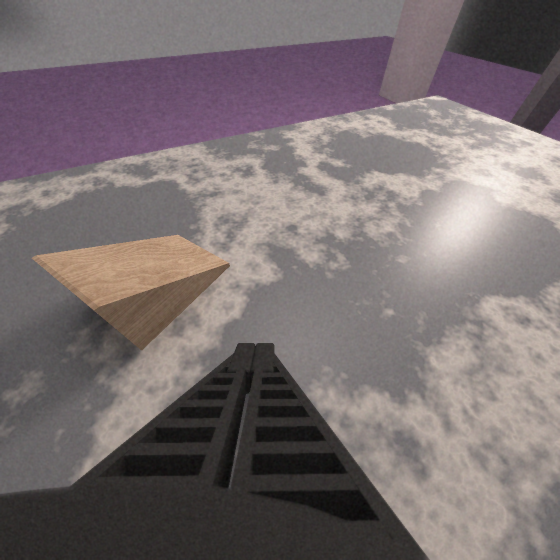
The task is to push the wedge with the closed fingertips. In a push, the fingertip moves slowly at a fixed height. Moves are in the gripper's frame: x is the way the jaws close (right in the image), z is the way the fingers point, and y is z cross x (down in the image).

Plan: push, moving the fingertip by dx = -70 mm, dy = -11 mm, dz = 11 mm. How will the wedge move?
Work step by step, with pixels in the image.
The push goes from (255, 352) to (120, 322).
In the image, it goes mostly left.
The center of mass is at (139, 281). Projected to the push's height, it's at (143, 286).
The push's line passes below the center of mass.
Pushing left, below the center of mass, turns it clockwise.
Answer: It slides, and turns clockwise by about 30° (seen from above).
